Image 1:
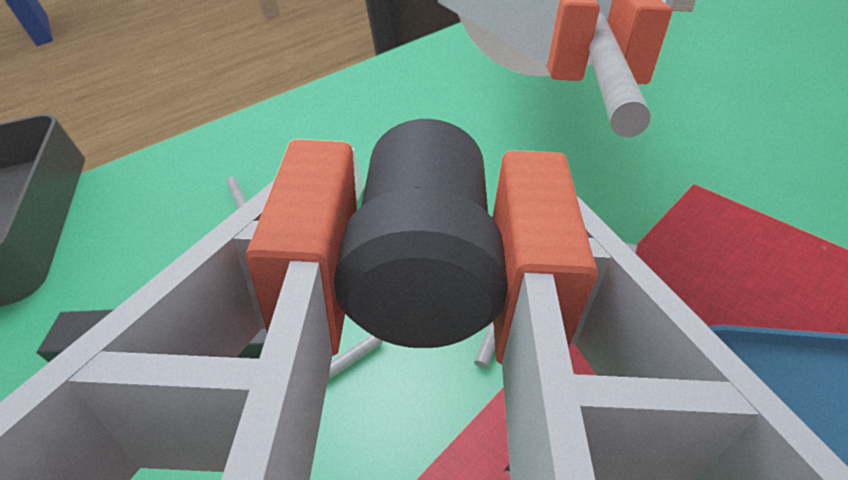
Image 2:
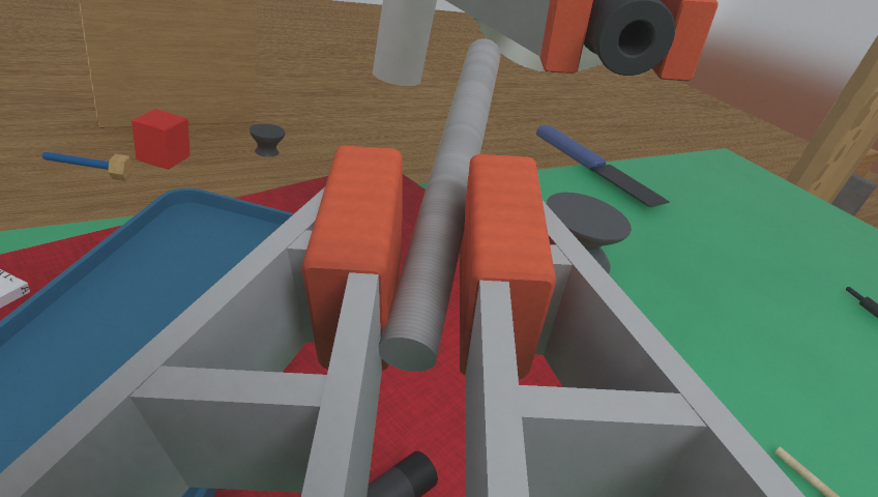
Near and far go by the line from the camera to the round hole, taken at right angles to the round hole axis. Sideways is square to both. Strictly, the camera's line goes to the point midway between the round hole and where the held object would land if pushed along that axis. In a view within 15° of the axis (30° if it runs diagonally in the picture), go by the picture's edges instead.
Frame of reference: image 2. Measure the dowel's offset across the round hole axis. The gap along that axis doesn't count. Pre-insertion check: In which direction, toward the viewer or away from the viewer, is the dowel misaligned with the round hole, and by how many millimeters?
Toward the viewer, 19.9 mm
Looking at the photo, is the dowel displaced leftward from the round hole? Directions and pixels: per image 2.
Yes
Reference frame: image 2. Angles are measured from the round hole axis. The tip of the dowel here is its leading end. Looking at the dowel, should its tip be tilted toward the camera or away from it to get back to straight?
away
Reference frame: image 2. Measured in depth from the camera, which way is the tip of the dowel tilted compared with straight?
Toward the camera
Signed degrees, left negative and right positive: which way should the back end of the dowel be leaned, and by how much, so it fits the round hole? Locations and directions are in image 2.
+12°
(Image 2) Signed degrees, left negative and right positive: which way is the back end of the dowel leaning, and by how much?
-12°
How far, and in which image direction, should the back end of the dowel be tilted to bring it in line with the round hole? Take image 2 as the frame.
12° to the right
